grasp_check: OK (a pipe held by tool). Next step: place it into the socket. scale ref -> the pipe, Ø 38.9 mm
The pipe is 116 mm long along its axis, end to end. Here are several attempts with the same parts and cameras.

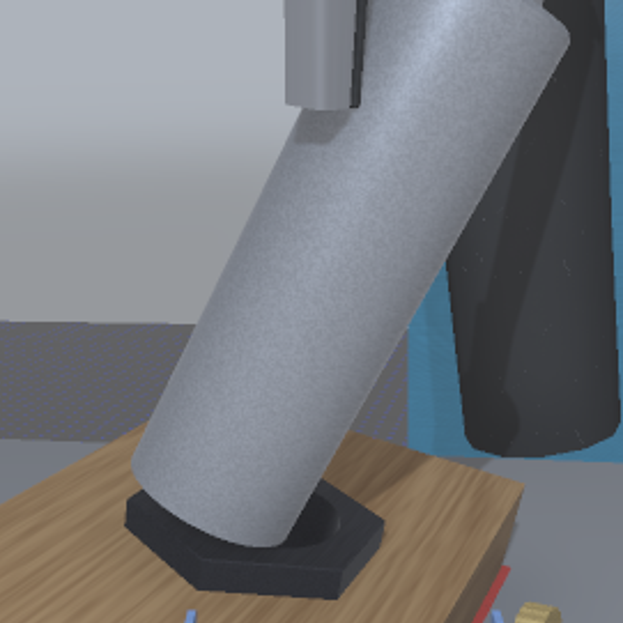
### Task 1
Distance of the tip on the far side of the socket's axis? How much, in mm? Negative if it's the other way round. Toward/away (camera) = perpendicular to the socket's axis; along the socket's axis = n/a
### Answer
-11.9
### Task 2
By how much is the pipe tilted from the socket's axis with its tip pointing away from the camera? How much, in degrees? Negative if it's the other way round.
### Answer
-2

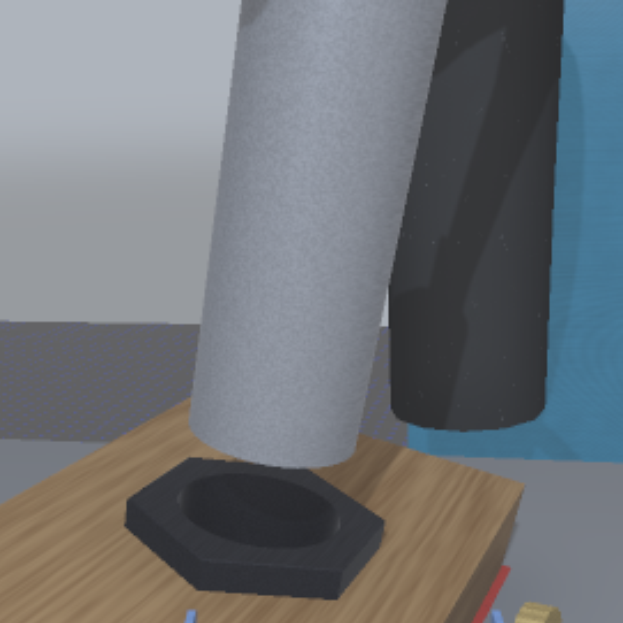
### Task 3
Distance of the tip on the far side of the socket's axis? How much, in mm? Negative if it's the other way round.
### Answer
0.0
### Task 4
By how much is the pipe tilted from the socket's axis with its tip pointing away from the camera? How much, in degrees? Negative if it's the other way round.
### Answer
0

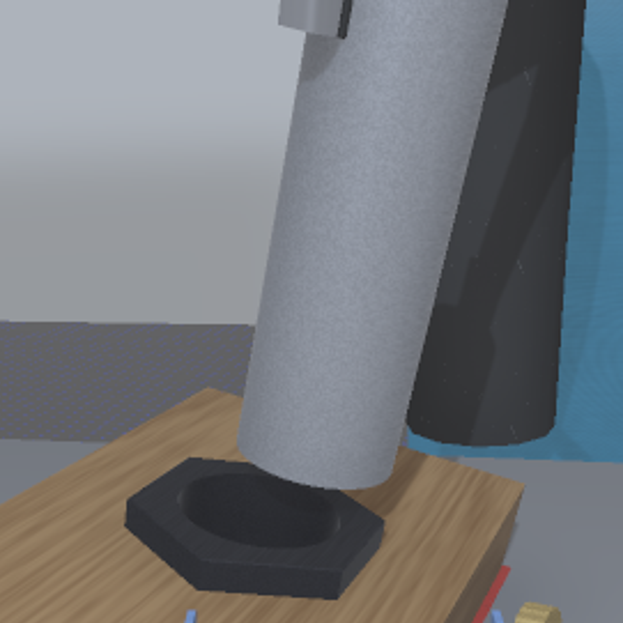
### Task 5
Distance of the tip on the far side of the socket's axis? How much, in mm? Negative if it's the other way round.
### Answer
13.3
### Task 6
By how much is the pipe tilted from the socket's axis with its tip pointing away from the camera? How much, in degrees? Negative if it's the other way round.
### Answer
0

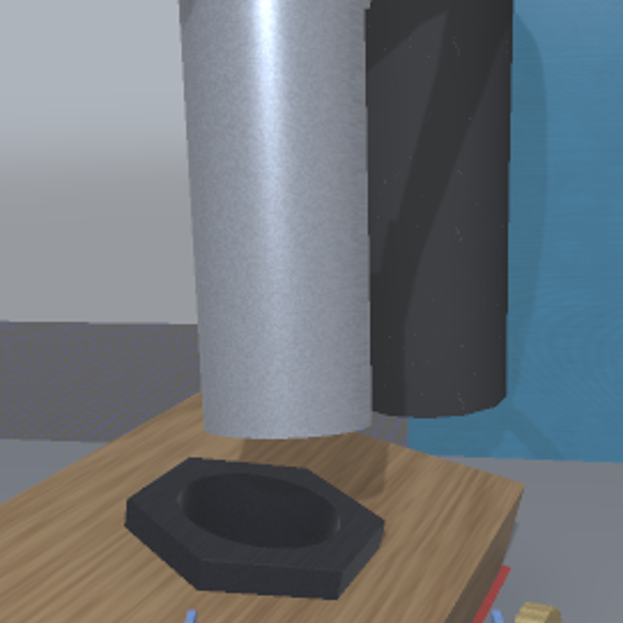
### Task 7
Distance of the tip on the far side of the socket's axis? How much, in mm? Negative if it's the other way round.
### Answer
2.5
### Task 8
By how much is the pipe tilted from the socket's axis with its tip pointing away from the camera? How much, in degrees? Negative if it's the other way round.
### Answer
-13

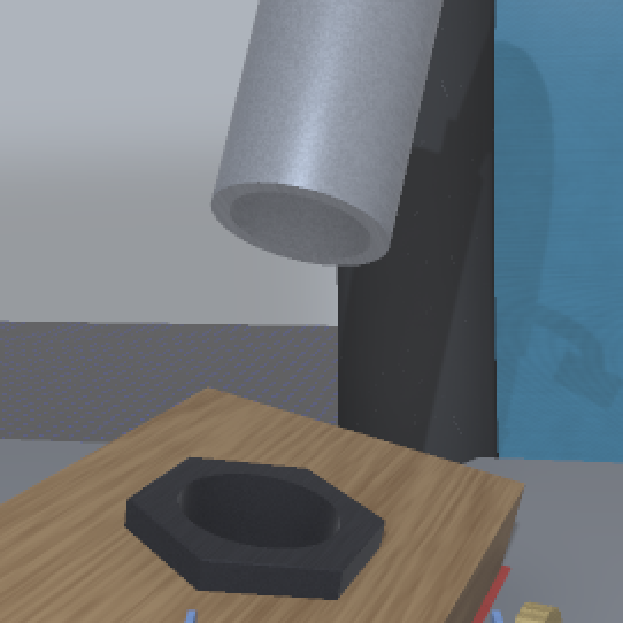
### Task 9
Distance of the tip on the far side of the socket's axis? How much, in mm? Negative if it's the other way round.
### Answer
2.5
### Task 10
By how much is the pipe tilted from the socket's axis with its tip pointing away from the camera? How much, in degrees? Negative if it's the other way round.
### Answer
-33

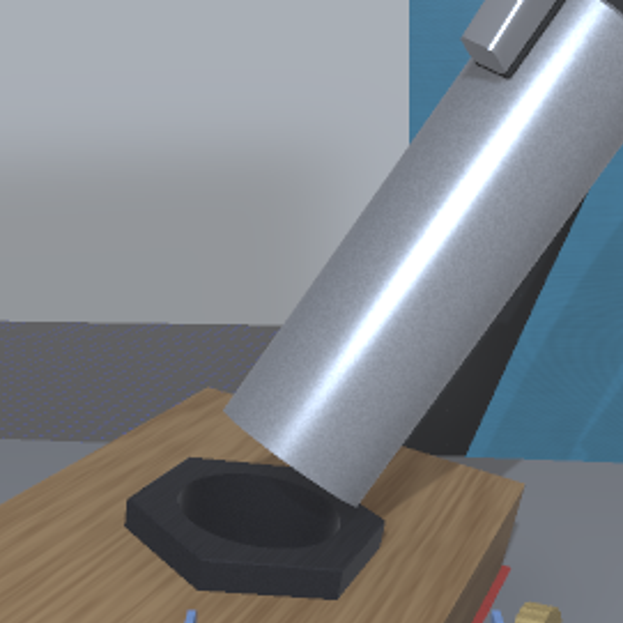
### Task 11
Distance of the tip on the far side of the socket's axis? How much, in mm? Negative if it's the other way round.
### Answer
3.6
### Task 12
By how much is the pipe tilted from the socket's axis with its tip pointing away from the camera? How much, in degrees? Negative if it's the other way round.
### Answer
-18

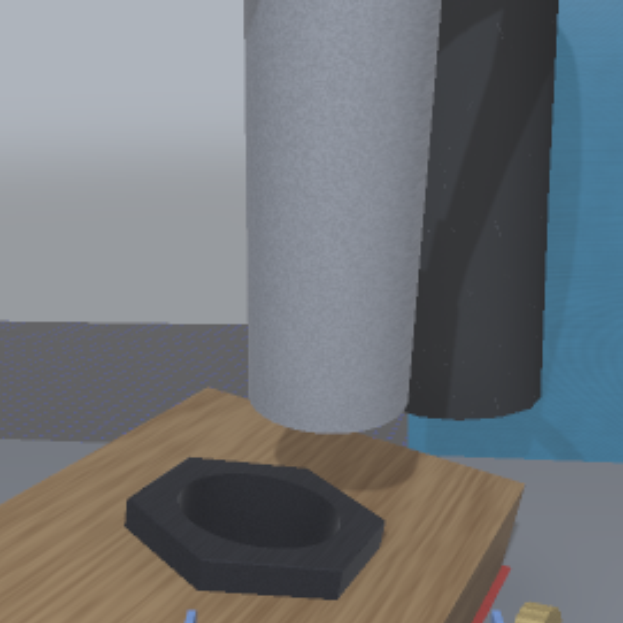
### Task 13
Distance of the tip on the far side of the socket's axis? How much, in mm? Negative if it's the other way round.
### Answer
18.2
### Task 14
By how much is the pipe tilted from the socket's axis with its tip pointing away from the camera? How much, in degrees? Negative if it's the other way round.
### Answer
8

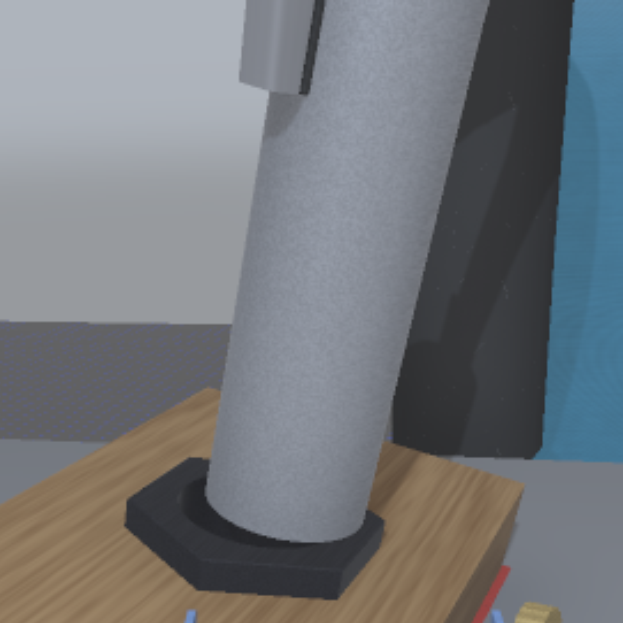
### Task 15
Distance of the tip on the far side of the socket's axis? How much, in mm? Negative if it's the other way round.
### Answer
4.0
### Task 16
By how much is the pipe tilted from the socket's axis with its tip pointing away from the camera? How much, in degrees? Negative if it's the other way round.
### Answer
0
